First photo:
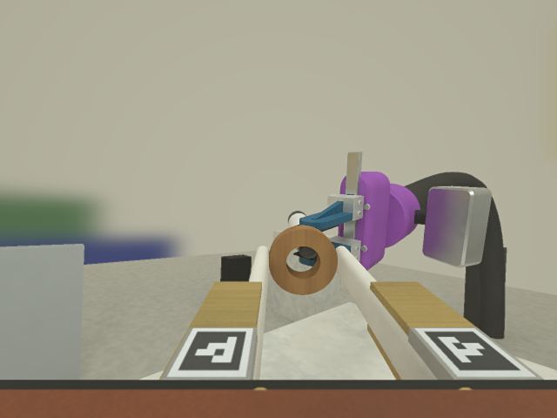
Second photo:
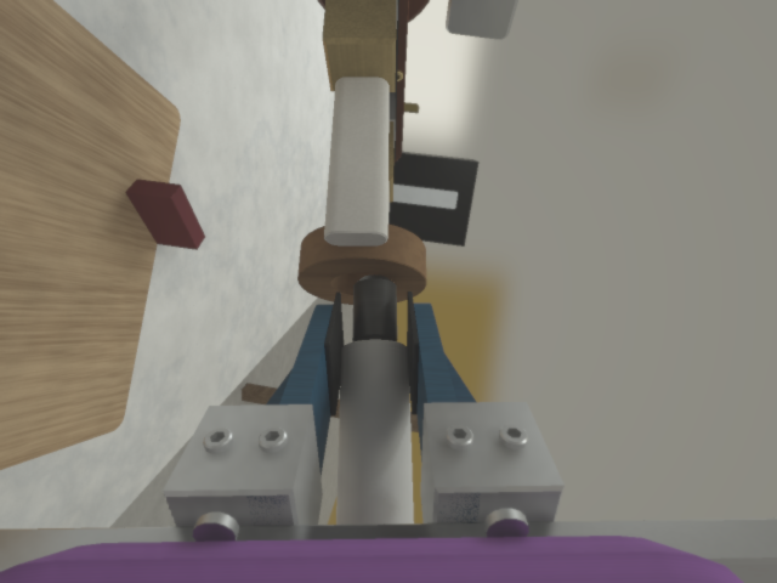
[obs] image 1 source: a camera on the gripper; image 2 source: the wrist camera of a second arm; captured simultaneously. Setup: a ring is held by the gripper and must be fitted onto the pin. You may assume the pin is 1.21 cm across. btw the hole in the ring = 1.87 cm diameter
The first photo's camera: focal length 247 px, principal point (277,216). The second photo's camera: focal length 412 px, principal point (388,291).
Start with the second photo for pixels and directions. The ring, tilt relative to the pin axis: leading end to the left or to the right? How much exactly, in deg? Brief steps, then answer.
Leading end at (362,285)
10 mm back along its center line: (363,254)
If it were straight, that would be at (363,254)
The difference has a component of 0.6 px to the right
At about 3.31 px/mm, that's 0.6 / 3.31 = 0.2 mm
Its back end leans asin(0.2 / 10) = 1° that way, so its leading end points to the left
Answer: left, 1 deg
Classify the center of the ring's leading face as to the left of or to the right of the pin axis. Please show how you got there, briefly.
Leading end at (362,285), pin at (374,280)
Gap along the axis ≈ 0.6 mm
Pushed straight on, it lands at (362,287)
Its miss has a component of 12.2 px to the left
Scale that way ≈ 3.48 px/mm
Offset = 12.2 / 3.48 = 3.5 mm
Answer: left
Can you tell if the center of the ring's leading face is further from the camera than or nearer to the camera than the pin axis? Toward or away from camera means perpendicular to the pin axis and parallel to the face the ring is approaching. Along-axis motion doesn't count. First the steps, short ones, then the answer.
The second photo: leading end at (362,285), pin at (374,280)
The first photo: leading end at (301,256), pin at (309,250)
Let g be the gap along the axis, d the offset away from the second photo's camera, and s the offset to the right in the second photo
s ≈ -3.5 mm
In the second photo it looks -1.4 mm out along the axis: 0.92 g - 0.4 d - 0.01 s = -1.4
In the first photo it looks -5.8 mm across the axis (right is positive): -0.94 d + 0.33 s = -5.8
Solving: g = 0.6 mm, d = 4.9 mm
Answer: further
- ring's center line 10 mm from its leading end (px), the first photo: (303,262)
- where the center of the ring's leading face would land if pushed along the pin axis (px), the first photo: (301,256)
